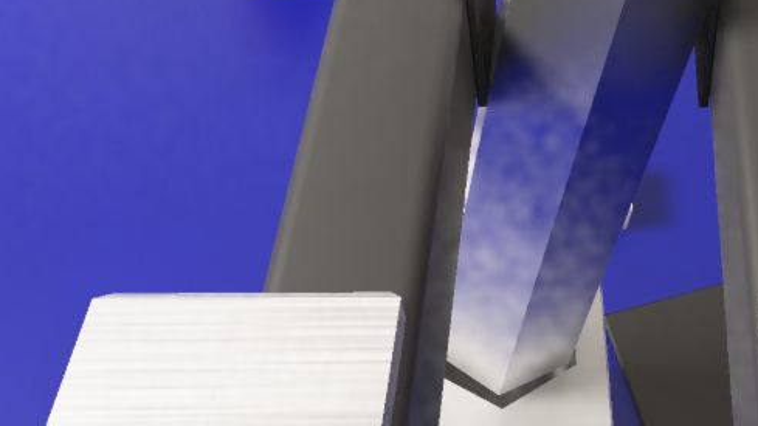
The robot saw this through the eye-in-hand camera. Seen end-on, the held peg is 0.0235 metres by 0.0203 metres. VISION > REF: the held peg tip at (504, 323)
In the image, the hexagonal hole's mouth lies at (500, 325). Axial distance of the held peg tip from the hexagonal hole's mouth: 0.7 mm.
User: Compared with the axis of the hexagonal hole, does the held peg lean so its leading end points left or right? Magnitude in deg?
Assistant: left, 2°
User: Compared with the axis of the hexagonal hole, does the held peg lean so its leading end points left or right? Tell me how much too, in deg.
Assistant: left, 2°
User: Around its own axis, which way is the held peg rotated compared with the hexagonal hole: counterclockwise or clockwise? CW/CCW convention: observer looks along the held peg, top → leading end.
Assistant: clockwise
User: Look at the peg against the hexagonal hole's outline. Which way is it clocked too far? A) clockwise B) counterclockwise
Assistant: A
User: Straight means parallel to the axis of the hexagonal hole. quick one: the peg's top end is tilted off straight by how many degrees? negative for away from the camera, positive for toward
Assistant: -2°
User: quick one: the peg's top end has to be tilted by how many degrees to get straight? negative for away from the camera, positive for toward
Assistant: +2°
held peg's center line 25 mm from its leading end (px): (530, 235)
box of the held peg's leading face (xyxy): [437, 262, 567, 389]
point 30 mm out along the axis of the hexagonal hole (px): (522, 222)
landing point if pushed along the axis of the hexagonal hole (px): (503, 325)
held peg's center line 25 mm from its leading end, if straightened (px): (521, 238)
